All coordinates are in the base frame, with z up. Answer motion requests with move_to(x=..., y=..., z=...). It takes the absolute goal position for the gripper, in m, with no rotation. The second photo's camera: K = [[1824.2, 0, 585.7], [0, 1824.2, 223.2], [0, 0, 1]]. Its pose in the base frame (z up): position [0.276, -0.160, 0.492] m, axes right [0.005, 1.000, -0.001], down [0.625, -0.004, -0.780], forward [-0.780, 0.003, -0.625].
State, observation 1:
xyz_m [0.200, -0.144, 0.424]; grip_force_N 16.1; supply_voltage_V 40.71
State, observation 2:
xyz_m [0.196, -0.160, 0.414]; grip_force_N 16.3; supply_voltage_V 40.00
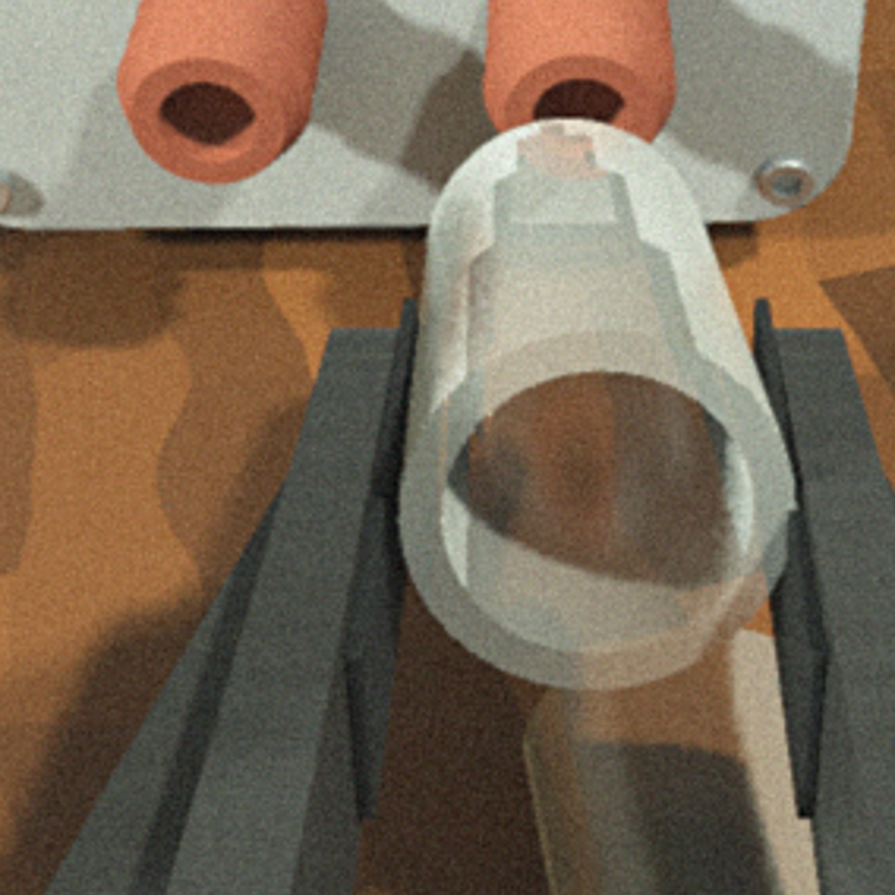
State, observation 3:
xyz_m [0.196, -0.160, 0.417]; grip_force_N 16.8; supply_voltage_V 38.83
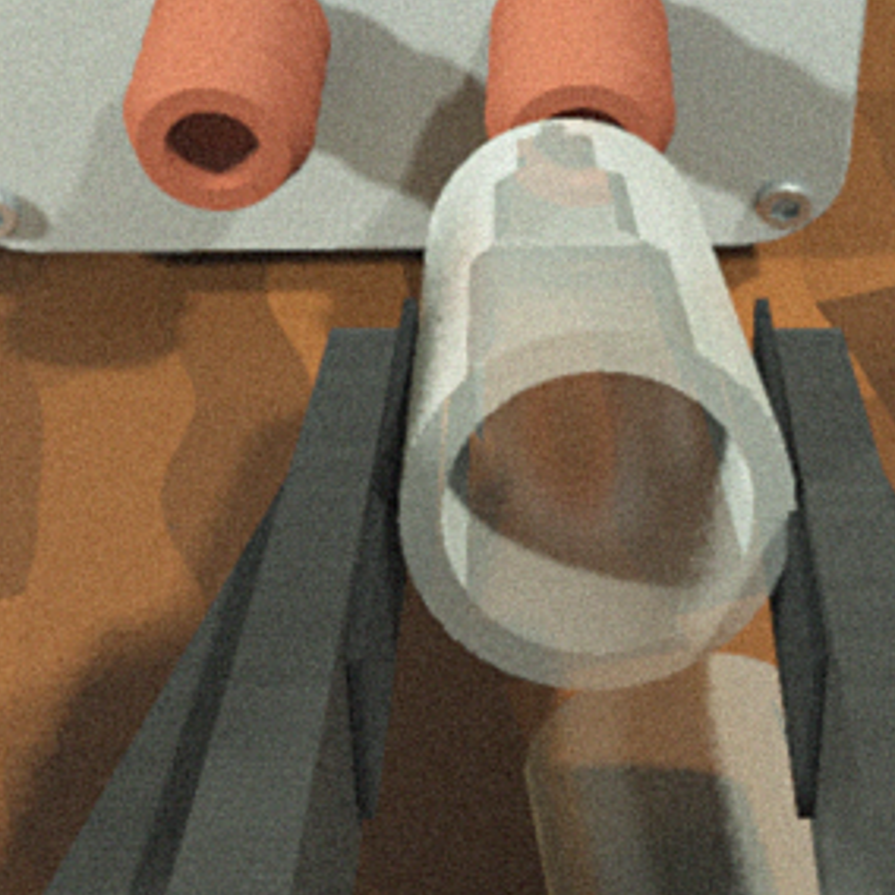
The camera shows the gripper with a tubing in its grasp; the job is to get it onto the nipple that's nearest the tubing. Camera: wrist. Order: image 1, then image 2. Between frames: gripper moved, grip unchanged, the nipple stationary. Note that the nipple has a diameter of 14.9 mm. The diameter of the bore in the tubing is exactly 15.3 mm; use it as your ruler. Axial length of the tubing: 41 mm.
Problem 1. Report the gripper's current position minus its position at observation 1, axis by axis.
[-0.004, -0.016, -0.007]
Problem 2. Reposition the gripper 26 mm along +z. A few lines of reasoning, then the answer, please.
Now at [0.196, -0.160, 0.417]
Move by [0.000, 0.000, 0.026]
x: 0.196 + 0.000 = 0.196
y: -0.160 + 0.000 = -0.160
z: 0.417 + 0.026 = 0.443
So: move_to(x=0.196, y=-0.160, z=0.443)
